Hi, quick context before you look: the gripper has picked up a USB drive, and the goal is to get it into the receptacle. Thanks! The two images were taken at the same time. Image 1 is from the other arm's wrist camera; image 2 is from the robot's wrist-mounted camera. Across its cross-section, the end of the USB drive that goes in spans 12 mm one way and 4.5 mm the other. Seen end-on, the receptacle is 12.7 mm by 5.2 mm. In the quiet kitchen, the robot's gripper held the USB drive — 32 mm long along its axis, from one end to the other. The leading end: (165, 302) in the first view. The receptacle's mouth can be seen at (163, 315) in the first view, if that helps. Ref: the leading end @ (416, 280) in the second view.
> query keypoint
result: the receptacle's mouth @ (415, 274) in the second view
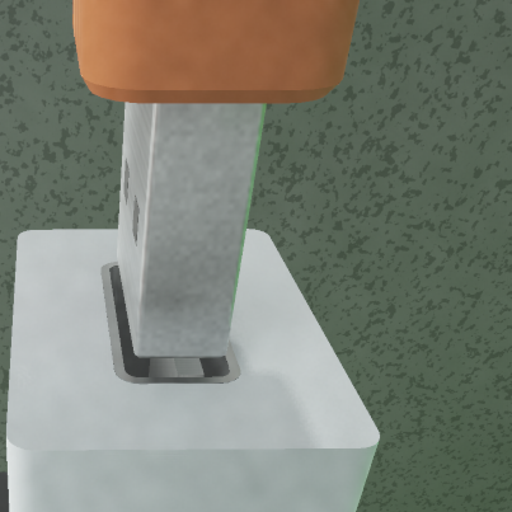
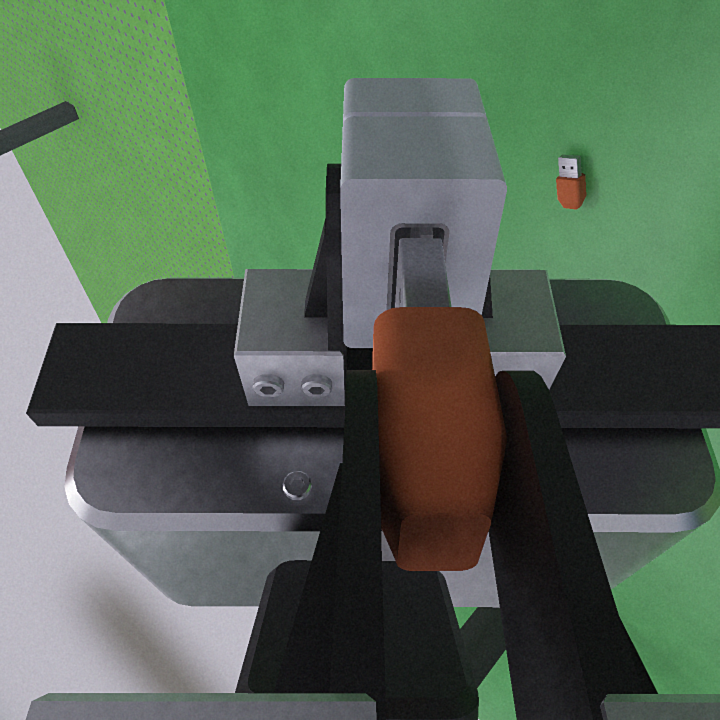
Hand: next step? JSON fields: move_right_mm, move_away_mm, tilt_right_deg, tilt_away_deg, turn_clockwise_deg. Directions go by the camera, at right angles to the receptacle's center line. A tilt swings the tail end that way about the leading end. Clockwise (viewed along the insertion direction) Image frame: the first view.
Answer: {"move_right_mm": 0.0, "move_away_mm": 0.2, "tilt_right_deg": 0, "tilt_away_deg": 0, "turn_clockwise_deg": 0}
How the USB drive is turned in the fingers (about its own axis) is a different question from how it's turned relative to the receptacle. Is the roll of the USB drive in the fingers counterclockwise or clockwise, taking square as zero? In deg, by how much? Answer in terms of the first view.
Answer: 0.0°
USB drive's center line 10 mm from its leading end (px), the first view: (185, 108)
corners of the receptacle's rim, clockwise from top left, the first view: (108, 266), (193, 265), (232, 377), (125, 378)
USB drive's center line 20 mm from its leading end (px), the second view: (430, 424)
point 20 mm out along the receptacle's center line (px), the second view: (429, 415)
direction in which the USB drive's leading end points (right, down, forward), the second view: [0.00, -0.74, 0.67]
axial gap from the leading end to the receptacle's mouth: 0.9 mm
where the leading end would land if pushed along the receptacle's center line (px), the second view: (416, 275)
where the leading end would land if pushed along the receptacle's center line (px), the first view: (164, 317)
